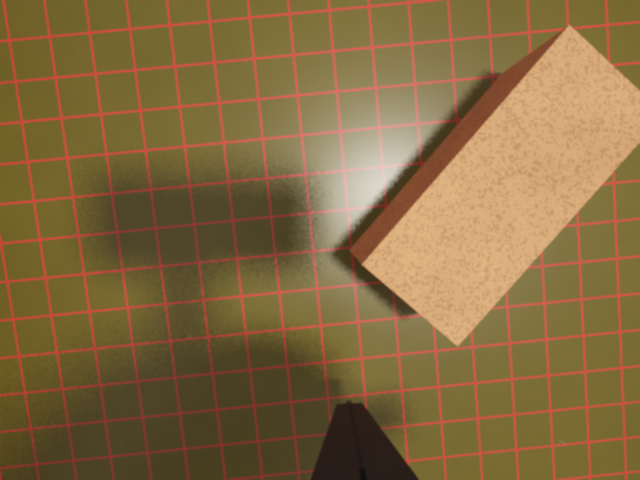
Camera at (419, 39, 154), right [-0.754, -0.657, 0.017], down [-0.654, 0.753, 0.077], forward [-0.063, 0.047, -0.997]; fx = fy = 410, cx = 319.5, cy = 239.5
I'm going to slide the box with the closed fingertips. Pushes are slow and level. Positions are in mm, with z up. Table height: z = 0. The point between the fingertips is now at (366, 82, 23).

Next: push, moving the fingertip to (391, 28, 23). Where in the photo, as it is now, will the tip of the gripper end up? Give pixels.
(402, 241)

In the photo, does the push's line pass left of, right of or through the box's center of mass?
Left of it

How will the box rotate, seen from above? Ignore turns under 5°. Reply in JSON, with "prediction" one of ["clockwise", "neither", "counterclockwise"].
{"prediction": "clockwise"}

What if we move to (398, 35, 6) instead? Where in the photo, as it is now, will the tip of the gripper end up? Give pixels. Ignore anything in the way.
(364, 238)
